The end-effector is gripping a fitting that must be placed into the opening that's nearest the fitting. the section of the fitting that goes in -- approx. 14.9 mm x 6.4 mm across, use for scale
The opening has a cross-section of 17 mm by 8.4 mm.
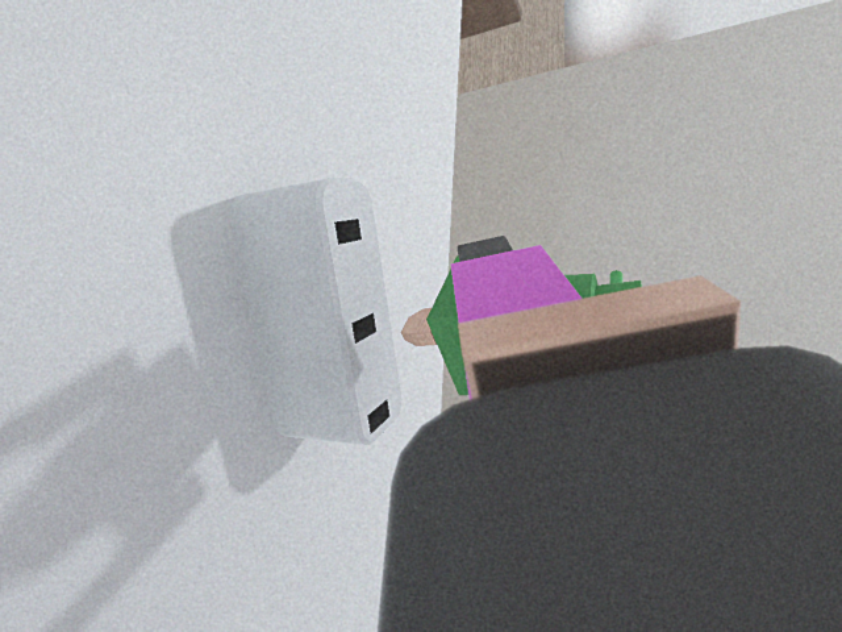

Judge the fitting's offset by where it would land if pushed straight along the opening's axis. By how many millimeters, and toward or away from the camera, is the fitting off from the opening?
1.7 mm toward the camera.
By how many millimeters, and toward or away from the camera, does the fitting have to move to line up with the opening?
1.7 mm away from the camera.
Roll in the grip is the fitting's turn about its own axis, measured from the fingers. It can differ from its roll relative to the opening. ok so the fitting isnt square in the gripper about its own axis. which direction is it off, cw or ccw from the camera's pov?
ccw
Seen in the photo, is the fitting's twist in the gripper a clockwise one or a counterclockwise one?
It's a counterclockwise twist.
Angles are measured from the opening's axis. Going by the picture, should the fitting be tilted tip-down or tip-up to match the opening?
tip-up
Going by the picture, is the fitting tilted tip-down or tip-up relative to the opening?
tip-down
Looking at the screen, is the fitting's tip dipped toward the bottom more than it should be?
Yes
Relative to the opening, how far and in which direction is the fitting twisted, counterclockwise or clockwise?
It's twisted 23.1° counterclockwise.
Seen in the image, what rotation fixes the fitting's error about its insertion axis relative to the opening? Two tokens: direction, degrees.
clockwise 23.1
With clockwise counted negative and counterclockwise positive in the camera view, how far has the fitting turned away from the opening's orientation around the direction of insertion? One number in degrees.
+23.1°
